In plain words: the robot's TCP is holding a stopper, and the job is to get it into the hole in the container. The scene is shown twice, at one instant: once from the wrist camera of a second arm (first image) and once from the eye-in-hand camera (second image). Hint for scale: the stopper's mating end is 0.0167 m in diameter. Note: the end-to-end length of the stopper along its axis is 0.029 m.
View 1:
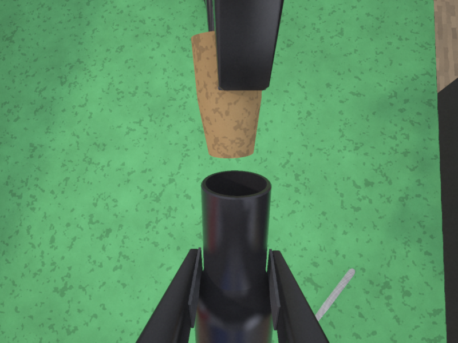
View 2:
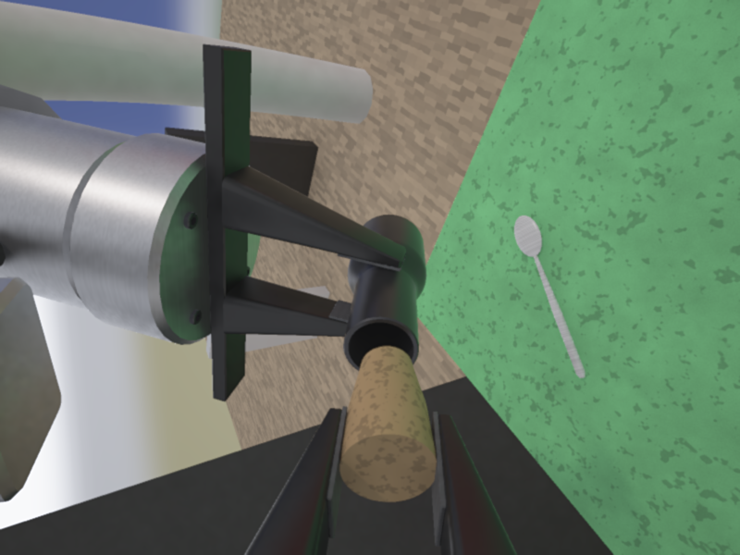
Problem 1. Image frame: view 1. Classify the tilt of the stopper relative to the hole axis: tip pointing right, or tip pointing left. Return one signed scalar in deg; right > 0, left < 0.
2.3
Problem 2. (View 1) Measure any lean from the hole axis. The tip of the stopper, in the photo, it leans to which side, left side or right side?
right
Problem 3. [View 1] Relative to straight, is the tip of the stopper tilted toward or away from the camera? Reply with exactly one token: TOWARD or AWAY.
TOWARD
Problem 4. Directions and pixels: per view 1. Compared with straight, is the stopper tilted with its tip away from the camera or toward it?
It's tilted with its tip toward the camera.
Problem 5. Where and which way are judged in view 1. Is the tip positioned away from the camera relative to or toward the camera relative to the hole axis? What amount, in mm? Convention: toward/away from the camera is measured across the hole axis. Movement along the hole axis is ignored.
away, 1.6 mm
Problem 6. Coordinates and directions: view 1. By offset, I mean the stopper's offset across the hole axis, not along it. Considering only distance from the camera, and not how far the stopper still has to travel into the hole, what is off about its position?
It is too far from the camera
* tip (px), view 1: [231, 152]
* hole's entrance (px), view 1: [236, 182]
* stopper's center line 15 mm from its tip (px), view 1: [229, 96]
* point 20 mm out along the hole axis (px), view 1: [237, 111]
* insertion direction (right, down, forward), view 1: [-0.01, 0.94, 0.35]
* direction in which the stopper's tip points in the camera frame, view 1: [0.03, 0.95, 0.31]
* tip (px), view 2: [386, 367]
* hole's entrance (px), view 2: [380, 349]
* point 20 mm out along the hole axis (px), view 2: [376, 406]
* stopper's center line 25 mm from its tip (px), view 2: [388, 452]
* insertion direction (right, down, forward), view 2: [0.06, -0.47, 0.88]
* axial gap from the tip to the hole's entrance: 8.4 mm
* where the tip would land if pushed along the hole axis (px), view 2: [387, 346]
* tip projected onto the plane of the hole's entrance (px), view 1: [230, 180]
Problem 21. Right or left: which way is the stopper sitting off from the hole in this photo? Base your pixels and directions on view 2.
right
